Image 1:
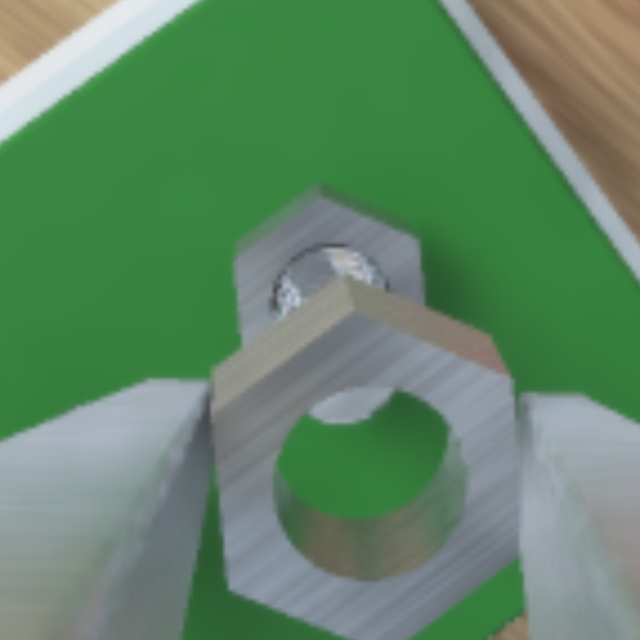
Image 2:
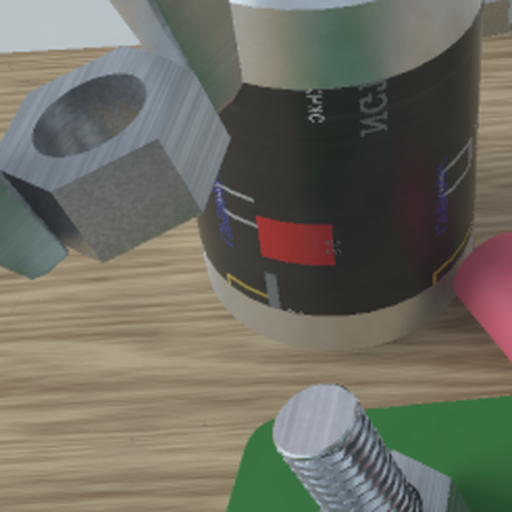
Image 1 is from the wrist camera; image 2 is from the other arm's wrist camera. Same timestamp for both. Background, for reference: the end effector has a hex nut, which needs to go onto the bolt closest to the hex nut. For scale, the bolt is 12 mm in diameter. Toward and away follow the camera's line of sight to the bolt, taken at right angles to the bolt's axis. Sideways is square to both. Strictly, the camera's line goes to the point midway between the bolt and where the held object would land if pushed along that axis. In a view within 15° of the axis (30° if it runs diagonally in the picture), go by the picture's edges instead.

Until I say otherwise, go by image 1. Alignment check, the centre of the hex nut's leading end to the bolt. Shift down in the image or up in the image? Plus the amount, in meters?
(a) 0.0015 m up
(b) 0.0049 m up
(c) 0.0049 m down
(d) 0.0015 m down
c
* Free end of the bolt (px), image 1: (340, 360)
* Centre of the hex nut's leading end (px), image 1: (359, 429)
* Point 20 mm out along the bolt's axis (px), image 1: (351, 423)
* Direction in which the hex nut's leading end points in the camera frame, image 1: [-0.09, -0.04, 0.99]
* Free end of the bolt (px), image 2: (313, 418)
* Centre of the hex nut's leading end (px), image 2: (137, 187)
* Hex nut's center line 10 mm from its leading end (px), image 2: (90, 115)
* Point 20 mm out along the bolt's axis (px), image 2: (243, 315)
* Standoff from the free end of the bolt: 0.0385 m
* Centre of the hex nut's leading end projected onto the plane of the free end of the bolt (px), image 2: (288, 405)
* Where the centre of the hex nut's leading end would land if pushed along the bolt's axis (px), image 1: (337, 306)
